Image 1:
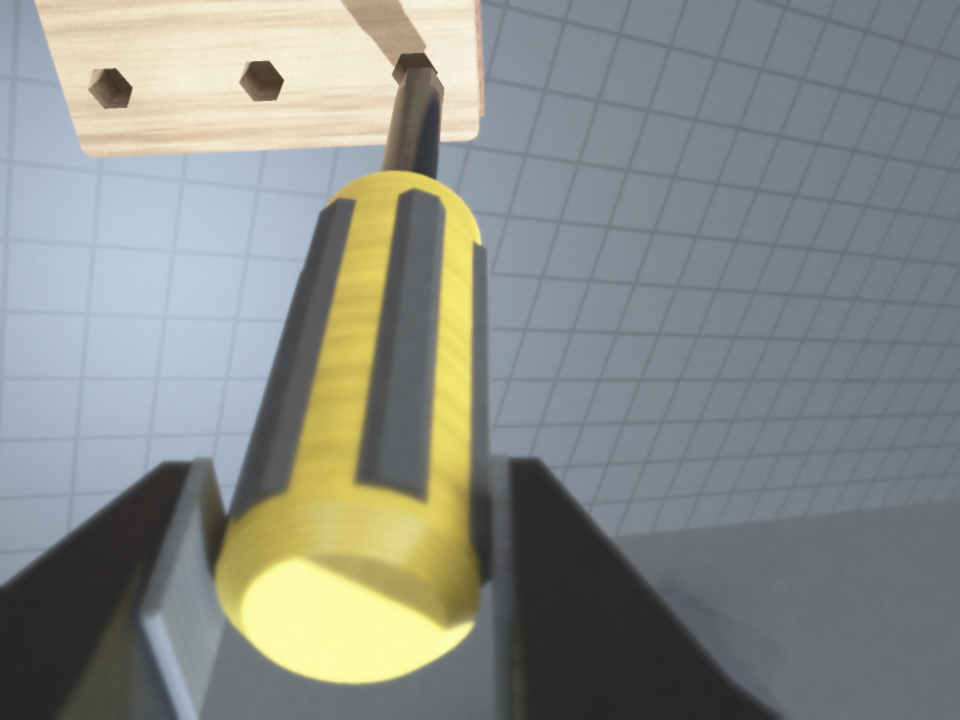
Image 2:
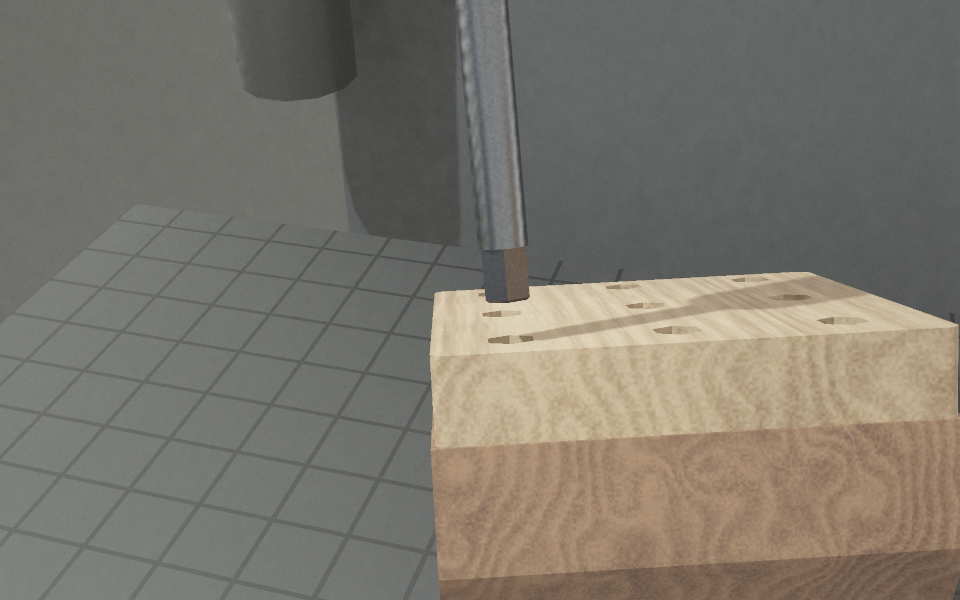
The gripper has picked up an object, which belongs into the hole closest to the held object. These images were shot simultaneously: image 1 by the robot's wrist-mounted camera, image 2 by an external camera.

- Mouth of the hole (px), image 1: (414, 73)
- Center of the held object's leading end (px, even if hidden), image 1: (421, 86)
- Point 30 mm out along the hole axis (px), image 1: (403, 125)
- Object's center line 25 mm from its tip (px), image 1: (414, 136)
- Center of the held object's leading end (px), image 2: (507, 299)
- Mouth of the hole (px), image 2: (510, 339)
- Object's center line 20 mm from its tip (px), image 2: (498, 192)
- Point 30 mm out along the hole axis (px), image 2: (502, 180)
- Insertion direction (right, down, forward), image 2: [0.05, 0.99, 0.14]
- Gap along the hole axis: 7.9 mm
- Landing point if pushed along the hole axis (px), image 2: (509, 341)
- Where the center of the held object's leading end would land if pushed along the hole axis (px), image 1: (423, 74)
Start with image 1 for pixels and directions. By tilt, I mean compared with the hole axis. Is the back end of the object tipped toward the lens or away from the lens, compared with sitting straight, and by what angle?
Away from the lens, 2.0°
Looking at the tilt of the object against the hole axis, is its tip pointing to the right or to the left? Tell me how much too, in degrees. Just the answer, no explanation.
Left, 1.1°
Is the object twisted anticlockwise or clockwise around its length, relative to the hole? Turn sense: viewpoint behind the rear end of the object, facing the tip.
Clockwise
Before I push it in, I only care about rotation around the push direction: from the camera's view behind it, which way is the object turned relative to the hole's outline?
Clockwise
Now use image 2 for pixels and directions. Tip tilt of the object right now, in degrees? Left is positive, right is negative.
-2.2°
